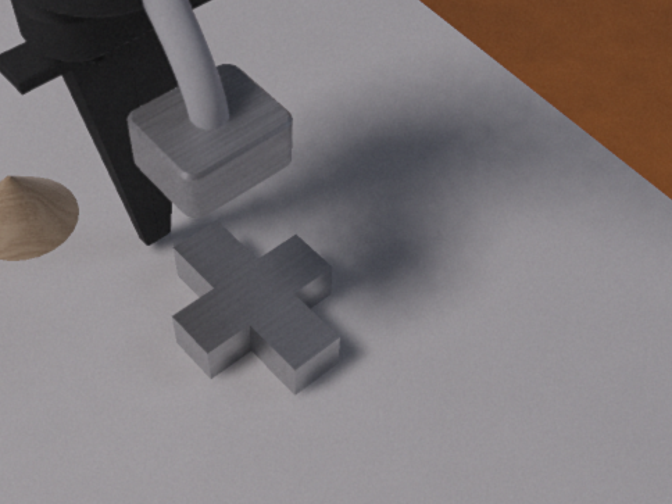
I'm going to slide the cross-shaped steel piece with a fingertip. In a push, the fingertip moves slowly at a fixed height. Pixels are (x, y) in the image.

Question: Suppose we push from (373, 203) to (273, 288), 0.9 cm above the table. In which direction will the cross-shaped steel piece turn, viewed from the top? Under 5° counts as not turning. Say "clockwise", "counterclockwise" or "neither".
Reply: neither
